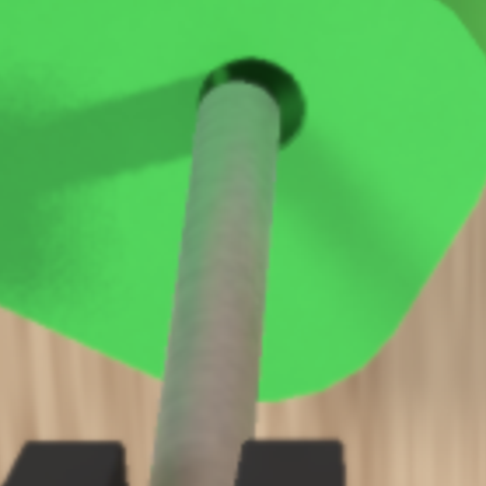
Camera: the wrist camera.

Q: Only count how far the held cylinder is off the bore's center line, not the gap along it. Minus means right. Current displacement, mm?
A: 0.7 mm
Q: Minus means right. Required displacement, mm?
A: -0.7 mm
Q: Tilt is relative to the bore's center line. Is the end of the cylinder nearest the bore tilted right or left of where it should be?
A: left
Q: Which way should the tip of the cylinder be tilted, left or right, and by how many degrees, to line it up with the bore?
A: Right, 2.8 degrees
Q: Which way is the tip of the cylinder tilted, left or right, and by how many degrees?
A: Left, 2.8 degrees
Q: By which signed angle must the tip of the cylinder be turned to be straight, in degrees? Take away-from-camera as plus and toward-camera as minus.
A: +6.1°
